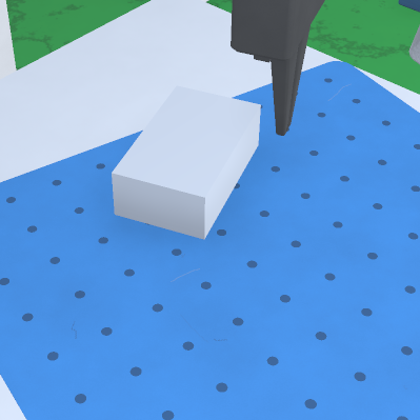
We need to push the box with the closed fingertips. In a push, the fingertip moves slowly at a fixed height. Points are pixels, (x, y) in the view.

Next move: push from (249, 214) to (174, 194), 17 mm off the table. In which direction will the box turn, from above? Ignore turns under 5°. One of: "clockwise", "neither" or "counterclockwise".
clockwise

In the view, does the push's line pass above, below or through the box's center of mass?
Below it

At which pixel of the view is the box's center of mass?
(189, 158)

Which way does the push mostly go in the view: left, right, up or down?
left
